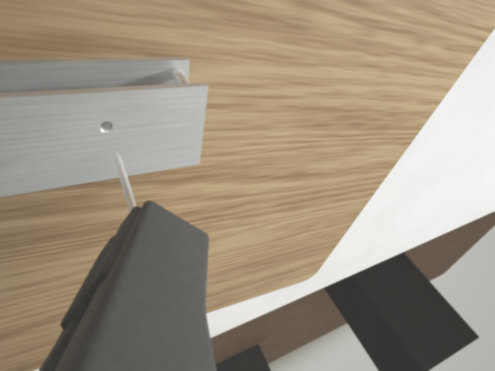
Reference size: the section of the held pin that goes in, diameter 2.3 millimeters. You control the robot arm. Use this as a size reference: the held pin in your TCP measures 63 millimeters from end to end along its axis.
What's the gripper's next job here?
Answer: It's lined up and straight, so guide it straight in.
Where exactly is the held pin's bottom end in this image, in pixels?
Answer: [115, 151]
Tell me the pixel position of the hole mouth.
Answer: [106, 126]
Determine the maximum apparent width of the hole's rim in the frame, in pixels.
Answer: 12 px
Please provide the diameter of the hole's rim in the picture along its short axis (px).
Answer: 9 px
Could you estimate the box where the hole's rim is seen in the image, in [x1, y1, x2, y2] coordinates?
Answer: [100, 122, 112, 131]
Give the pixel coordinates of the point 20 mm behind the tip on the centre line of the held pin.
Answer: [128, 192]
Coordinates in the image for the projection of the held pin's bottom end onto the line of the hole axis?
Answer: [114, 151]
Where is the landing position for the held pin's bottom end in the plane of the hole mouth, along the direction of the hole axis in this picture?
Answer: [108, 127]
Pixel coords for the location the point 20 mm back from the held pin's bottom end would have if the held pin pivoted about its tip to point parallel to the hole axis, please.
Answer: [128, 192]
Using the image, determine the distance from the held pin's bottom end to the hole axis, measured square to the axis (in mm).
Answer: 0.5 mm
